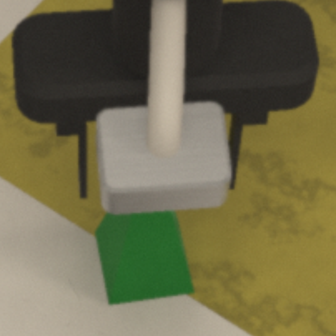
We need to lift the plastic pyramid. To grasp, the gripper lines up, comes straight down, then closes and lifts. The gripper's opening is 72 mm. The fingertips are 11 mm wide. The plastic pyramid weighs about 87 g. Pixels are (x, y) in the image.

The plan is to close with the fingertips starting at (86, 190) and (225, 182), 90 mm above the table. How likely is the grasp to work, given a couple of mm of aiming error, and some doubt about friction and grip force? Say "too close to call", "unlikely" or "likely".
too close to call
